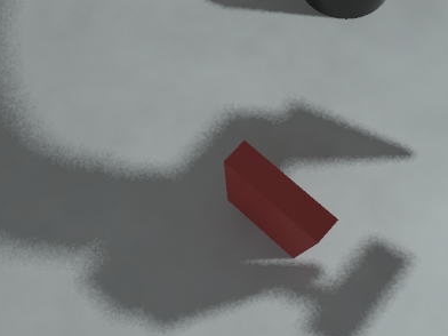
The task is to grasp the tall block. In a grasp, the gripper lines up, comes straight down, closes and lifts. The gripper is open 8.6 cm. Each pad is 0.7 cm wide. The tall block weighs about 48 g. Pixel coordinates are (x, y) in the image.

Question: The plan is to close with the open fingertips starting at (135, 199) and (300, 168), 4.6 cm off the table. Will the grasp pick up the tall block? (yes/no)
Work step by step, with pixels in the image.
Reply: Way in: clear.
The fingers overlap it by 2.4 cm from their tips.
They only catch its edge, so the first finger pushes it aside.
Answer: no
